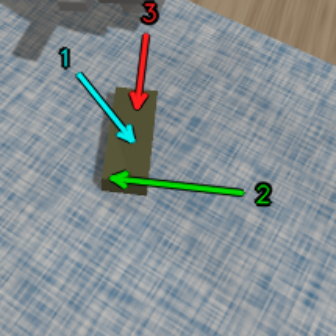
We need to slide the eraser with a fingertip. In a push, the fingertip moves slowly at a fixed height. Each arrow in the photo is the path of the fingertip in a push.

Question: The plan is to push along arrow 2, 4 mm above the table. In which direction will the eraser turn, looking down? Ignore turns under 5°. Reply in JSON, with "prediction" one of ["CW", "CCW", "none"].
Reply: {"prediction": "CW"}
